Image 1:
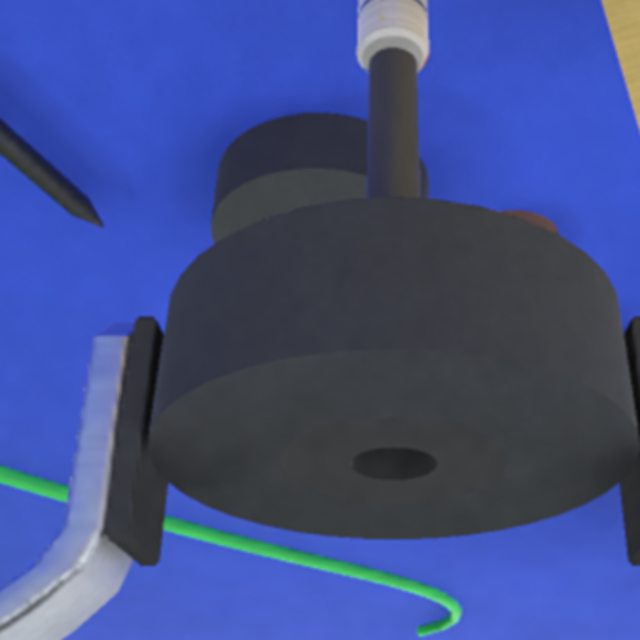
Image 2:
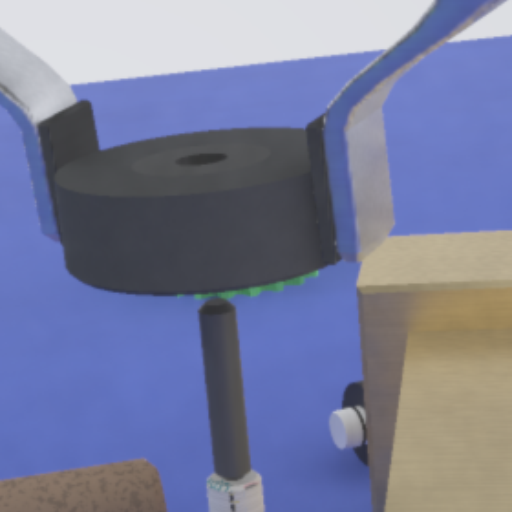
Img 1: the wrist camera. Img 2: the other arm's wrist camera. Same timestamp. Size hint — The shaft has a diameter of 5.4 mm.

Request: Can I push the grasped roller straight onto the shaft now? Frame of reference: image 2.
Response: Yes. It's lined up and straight, so push it straight on.
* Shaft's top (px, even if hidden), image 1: [393, 259]
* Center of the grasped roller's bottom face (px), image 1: [393, 326]
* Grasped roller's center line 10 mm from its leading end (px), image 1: [393, 427]
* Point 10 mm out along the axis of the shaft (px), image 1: [394, 351]
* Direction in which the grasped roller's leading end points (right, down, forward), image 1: [0.00, -0.84, 0.55]
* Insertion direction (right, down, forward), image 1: [0.00, -0.84, 0.55]
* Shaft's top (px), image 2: [216, 301]
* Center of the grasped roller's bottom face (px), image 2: [210, 252]
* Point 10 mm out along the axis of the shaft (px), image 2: [209, 233]
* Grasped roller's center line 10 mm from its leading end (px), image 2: [203, 183]
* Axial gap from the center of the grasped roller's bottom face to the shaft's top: 7.3 mm
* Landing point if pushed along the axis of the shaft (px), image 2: [215, 302]
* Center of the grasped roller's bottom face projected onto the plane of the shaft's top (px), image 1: [393, 260]
